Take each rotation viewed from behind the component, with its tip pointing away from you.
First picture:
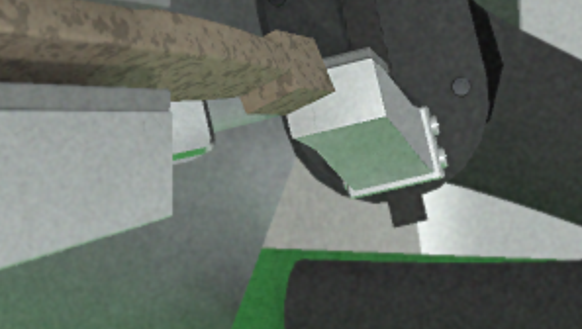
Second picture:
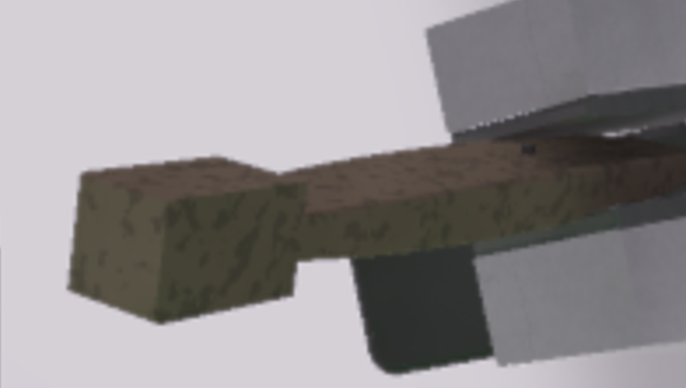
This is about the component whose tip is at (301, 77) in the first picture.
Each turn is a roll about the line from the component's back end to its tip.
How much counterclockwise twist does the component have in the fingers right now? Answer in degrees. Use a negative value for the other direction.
+24
